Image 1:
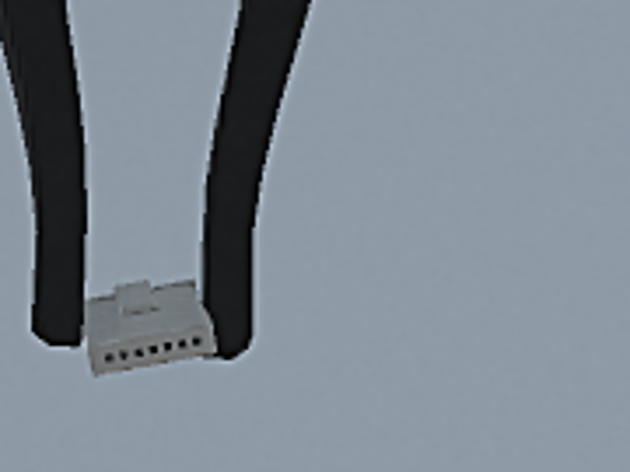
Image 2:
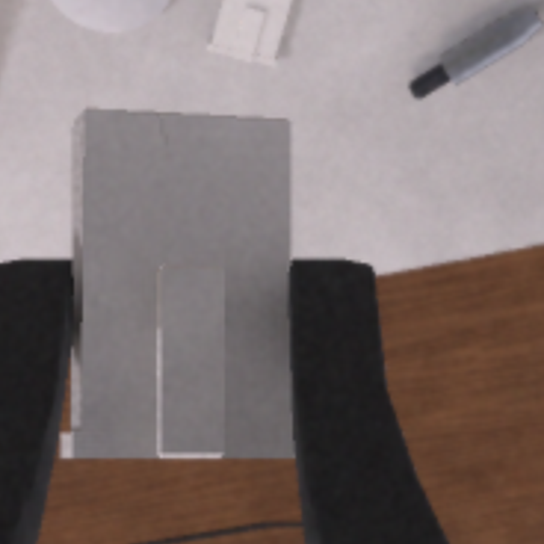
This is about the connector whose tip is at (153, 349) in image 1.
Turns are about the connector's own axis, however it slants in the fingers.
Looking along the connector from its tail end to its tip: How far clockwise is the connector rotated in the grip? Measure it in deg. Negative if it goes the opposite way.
16.1
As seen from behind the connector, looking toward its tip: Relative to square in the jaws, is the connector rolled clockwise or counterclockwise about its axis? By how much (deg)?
clockwise, 16.1°
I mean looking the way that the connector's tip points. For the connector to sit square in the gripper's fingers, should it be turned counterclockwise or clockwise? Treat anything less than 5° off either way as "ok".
counterclockwise
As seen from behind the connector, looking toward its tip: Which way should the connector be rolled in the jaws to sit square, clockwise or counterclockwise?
counterclockwise
